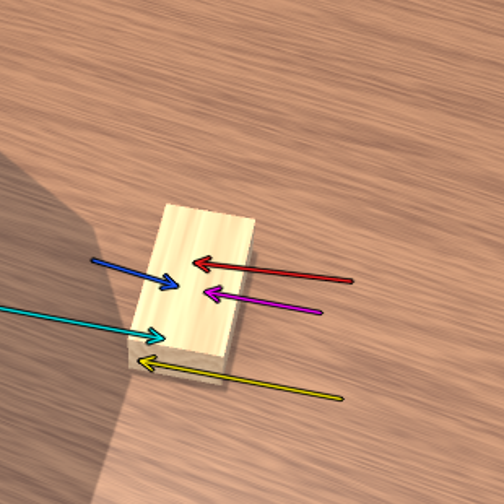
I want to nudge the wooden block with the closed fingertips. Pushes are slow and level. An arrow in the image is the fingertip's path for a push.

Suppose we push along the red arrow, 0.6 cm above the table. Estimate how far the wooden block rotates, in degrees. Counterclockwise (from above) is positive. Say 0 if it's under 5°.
34
